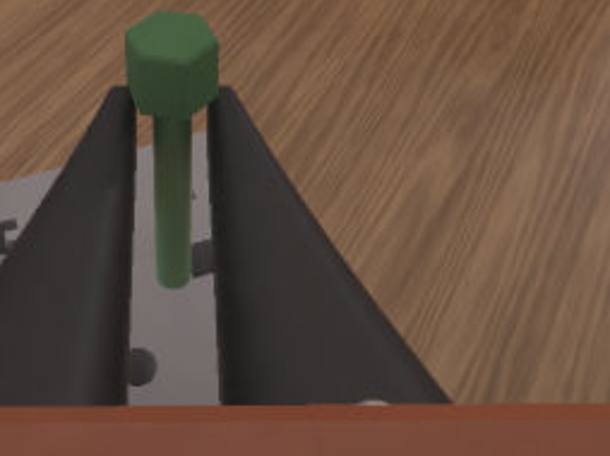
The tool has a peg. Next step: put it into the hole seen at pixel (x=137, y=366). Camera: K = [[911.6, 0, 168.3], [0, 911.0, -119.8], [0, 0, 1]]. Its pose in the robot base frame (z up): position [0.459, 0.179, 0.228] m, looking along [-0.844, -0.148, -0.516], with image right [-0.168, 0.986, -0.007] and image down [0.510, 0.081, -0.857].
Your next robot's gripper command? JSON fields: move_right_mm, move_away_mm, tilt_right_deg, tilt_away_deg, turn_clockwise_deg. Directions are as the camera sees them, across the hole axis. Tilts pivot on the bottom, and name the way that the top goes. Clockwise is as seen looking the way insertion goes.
{"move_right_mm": -6.3, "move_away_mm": -0.7, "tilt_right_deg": 0, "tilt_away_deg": -5, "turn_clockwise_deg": 0}

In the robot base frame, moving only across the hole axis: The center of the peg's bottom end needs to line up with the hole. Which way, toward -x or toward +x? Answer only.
+x

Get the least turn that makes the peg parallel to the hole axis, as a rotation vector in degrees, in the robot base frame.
[-1, 5, 0]

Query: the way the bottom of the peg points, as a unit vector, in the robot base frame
[0.09, 0.02, -1.00]

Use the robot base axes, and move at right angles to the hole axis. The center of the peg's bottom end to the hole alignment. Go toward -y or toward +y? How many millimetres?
-y, 6 mm
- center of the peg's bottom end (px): (173, 274)
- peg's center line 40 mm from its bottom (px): (171, 73)
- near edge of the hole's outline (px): (137, 386)
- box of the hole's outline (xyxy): [117, 347, 157, 386]
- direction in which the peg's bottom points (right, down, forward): [0.01, 0.90, 0.44]
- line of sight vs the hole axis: 31°

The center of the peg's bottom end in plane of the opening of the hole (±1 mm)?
no
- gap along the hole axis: 24 mm
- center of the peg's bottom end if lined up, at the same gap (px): (133, 279)
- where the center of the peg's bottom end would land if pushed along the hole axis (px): (173, 361)
